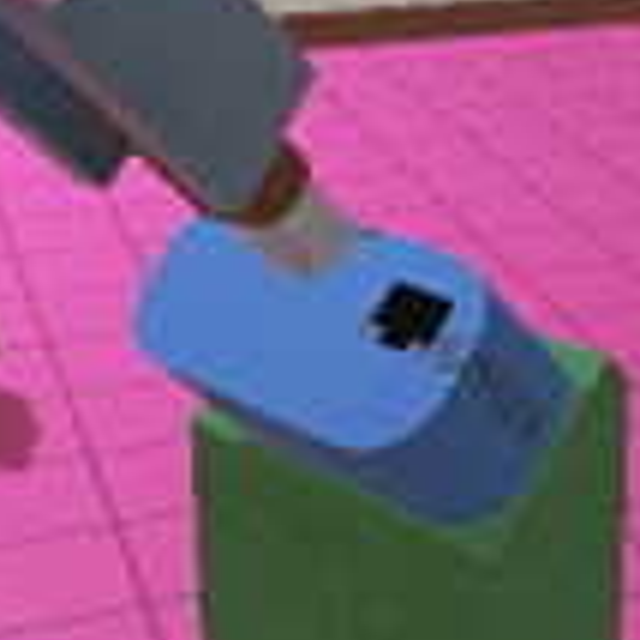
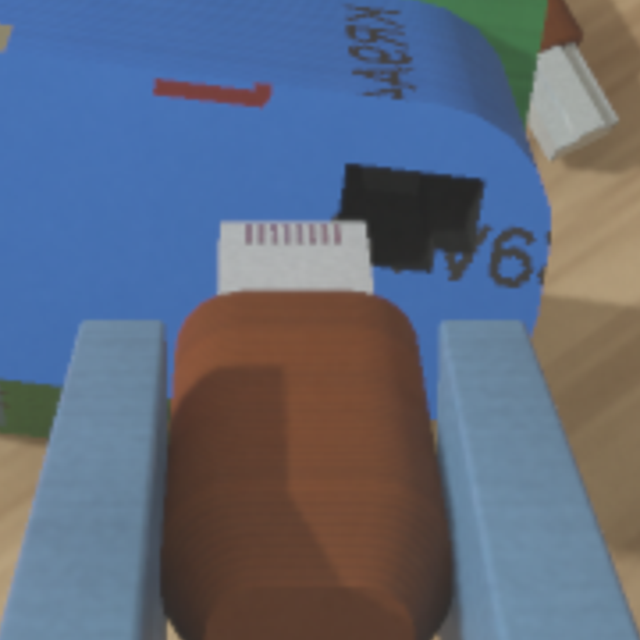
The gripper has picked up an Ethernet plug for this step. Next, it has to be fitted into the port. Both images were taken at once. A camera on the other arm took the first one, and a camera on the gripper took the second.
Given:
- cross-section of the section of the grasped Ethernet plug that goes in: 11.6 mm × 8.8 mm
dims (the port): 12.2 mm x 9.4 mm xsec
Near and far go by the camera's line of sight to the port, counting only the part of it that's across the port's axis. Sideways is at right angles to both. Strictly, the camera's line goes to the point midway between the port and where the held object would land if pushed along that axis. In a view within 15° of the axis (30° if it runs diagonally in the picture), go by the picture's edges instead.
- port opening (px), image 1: x=412, y=312
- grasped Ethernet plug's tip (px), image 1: x=316, y=246
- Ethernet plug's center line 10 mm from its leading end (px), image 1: x=276, y=208
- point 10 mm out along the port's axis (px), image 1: x=376, y=275
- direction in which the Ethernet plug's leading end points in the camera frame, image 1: [0.41, 0.55, 0.72]
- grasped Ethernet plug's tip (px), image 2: x=292, y=258
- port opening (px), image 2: x=409, y=209
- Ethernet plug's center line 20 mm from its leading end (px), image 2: x=298, y=398
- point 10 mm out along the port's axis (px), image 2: x=420, y=266
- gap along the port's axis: 11.9 mm
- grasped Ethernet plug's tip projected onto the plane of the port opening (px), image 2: x=289, y=191
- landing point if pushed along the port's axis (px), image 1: x=360, y=289
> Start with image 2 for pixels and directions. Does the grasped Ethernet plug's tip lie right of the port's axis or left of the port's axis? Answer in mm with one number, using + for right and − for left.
-10.2
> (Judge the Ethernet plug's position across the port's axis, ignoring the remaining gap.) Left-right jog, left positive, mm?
-10.2 mm
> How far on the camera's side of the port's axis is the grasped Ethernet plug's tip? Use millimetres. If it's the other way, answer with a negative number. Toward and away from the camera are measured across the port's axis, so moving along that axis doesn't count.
2.9
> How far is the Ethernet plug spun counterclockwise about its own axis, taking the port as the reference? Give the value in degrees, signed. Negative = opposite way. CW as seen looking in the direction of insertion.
7.3
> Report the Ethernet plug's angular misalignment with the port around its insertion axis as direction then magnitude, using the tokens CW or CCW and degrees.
CCW 7.3
